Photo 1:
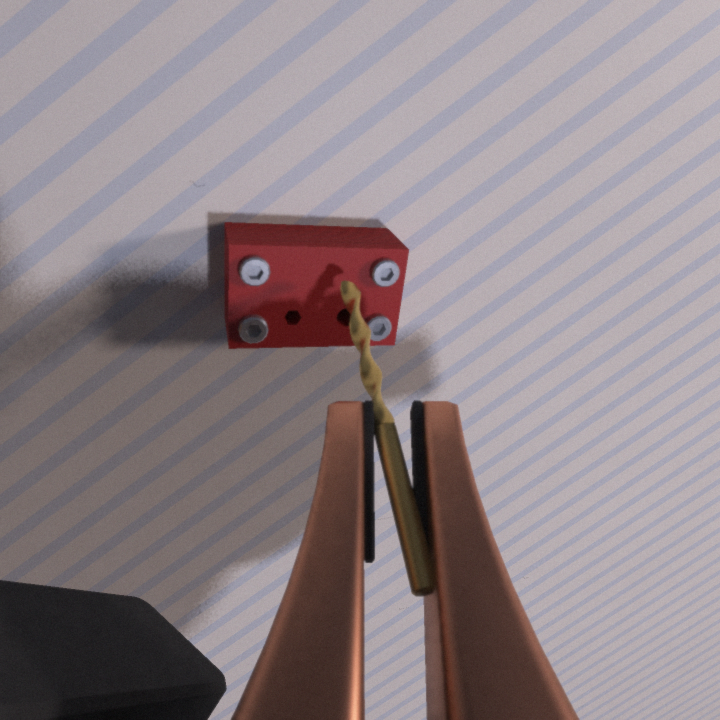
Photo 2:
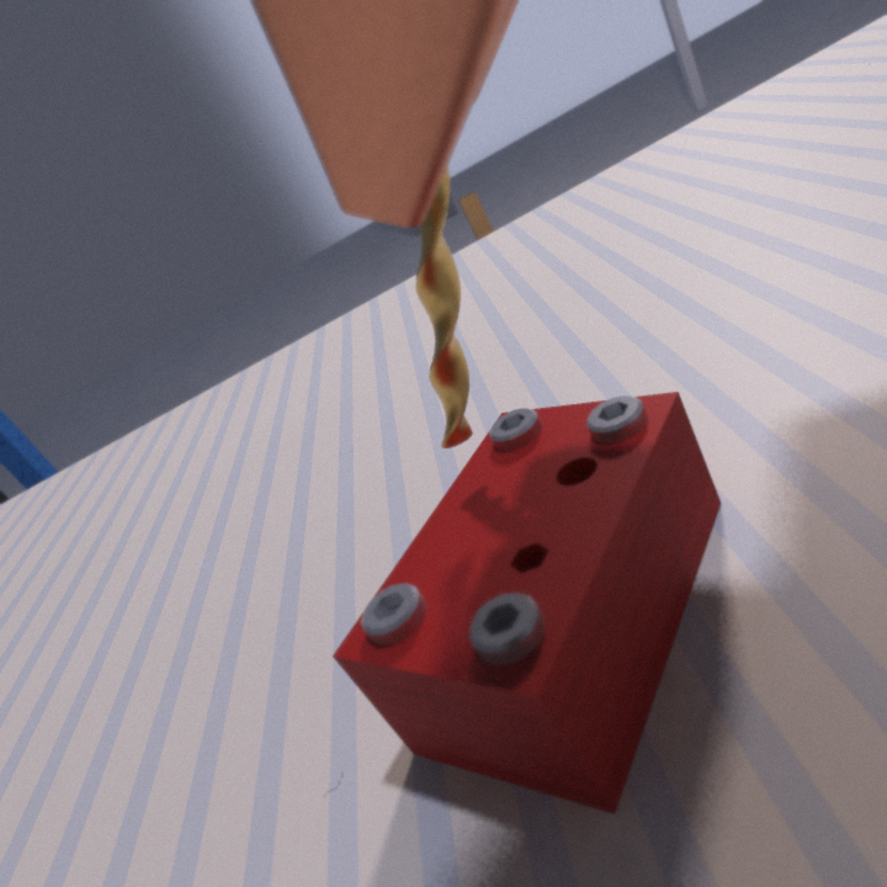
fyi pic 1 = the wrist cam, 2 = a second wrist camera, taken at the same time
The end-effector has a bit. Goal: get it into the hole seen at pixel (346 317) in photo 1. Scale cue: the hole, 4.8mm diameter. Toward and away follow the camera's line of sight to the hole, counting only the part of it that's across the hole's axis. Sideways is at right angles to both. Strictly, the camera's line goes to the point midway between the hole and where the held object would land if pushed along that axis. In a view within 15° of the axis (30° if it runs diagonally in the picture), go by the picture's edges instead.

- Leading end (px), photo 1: (348, 284)
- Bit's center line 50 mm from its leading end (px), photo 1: (402, 497)
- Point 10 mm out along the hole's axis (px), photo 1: (356, 335)
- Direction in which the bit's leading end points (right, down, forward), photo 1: [-0.19, -0.80, 0.57]
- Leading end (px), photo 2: (456, 439)
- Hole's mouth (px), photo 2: (576, 471)
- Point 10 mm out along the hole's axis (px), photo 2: (540, 399)
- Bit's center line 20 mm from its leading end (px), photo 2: (437, 284)
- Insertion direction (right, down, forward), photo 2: [0.46, 0.77, 0.44]
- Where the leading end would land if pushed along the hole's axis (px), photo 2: (485, 488)
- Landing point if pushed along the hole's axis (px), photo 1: (340, 272)

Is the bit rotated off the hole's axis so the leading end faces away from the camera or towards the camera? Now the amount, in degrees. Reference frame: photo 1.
Towards, 21°

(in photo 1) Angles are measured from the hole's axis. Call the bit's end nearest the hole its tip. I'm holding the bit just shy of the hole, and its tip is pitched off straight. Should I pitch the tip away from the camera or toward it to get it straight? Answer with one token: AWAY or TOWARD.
AWAY

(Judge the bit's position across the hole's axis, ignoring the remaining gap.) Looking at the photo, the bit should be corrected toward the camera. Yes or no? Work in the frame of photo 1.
No

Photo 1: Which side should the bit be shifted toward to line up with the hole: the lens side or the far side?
the far side

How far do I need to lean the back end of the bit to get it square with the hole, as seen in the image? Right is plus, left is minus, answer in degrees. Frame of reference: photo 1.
13°

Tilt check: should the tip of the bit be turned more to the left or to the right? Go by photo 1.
left
